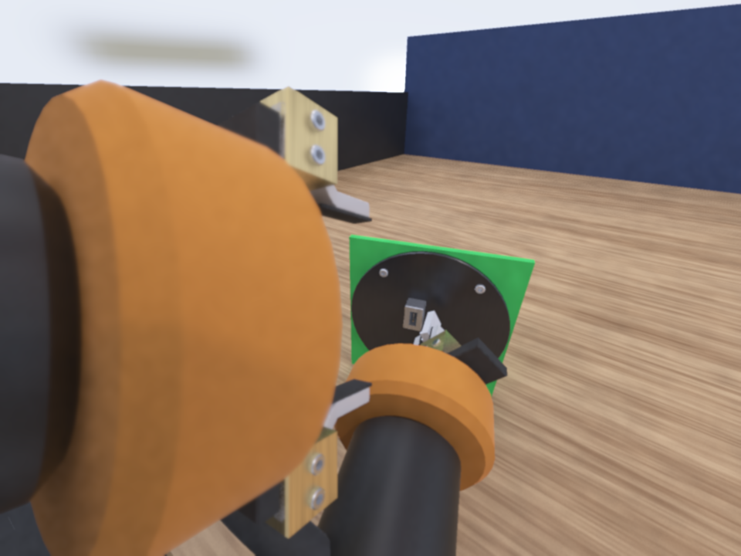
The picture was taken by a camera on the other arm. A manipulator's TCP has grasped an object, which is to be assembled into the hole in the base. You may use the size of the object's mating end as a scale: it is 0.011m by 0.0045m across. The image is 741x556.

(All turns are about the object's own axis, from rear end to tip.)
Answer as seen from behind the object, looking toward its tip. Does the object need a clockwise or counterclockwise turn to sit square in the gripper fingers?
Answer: counterclockwise
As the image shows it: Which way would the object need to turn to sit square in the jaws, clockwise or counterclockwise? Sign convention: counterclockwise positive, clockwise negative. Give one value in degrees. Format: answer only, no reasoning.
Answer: 17
